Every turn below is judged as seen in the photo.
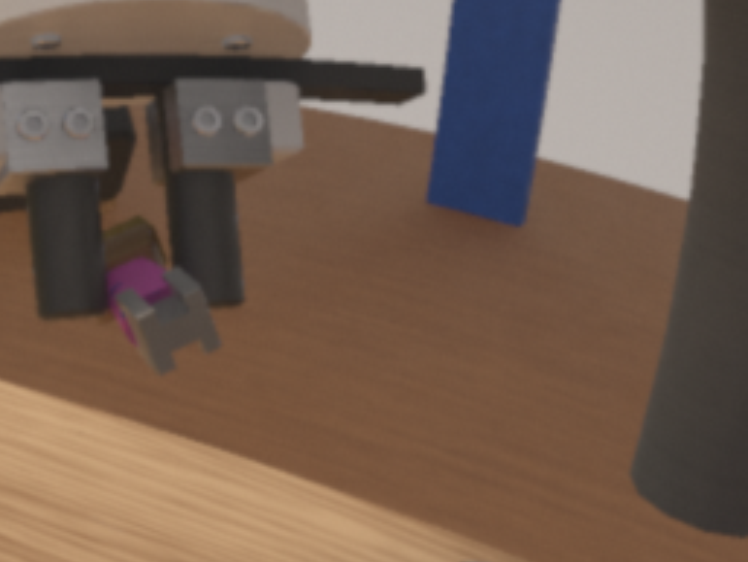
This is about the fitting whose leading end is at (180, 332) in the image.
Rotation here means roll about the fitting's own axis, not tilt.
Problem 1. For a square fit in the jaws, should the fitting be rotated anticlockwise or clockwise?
Clockwise
